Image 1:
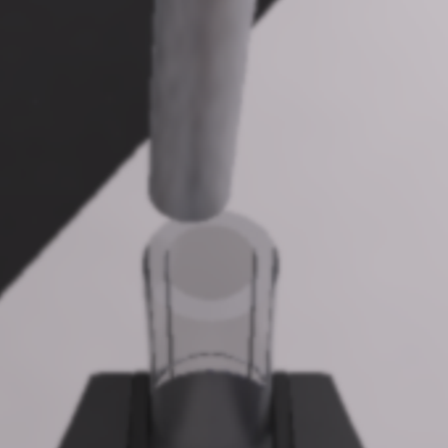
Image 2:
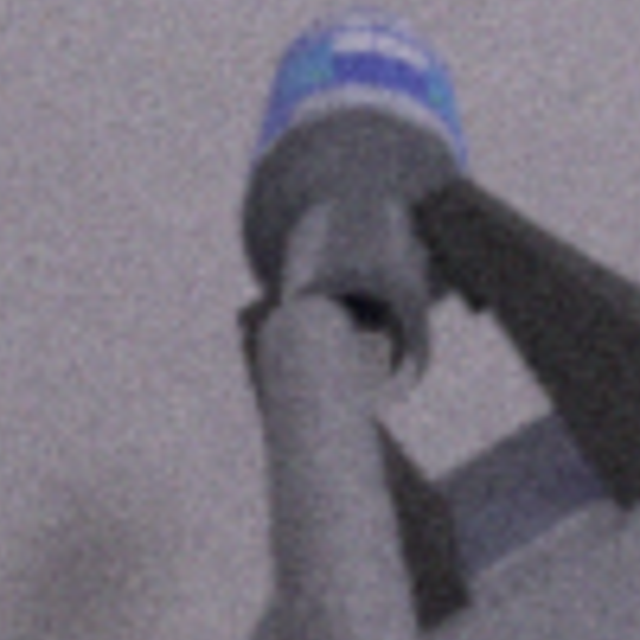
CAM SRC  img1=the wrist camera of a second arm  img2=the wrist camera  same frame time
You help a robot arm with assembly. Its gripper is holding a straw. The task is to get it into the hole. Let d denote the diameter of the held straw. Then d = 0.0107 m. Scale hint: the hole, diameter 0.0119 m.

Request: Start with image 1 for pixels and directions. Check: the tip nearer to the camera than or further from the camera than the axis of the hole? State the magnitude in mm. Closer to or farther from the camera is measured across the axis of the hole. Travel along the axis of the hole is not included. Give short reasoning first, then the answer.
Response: Image 1: tip at (189, 190), hole at (210, 260)
Image 2: tip at (307, 344), hole at (354, 343)
Let g be the gap along the axis, d the offset away from image 1's camera, and s the offset to the right in image 1
s ≈ -2.7 mm
In image 1 it looks 8.6 mm out along the axis: 0.64 g + 0.77 d + 0.02 s = 8.6
In image 2 it looks 0.3 mm out along the axis: 0.34 g - 0.76 d - 0.55 s = 0.3
Solving: g = 7.6 mm, d = 4.9 mm
Answer: further, 4.9 mm
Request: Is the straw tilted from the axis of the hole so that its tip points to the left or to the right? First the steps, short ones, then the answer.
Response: Tip at (189, 190)
20 mm back along its center line: (199, 68)
If it were straight, that would be at (186, 64)
The difference has a component of 12.8 px to the right
At about 8.7 px/mm, that's 12.8 / 8.7 = 1.5 mm
Its back end leans asin(1.5 / 20) = 4° that way, so its tip points to the left
Answer: left
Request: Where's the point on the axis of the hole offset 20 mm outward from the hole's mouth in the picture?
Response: (210, 143)
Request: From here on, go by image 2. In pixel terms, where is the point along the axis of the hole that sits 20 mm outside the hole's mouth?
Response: (351, 412)
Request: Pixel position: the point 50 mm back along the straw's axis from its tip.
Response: (335, 555)
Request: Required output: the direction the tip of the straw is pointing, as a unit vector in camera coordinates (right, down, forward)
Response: [-0.09, -0.09, 0.99]
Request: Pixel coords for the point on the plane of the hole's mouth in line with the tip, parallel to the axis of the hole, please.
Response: (310, 320)
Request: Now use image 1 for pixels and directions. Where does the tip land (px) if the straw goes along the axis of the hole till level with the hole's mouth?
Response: (189, 231)
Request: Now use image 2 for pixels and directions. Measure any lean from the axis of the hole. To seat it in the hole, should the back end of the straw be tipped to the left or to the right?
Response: left
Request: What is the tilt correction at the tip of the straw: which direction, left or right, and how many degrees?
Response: Right, 5°
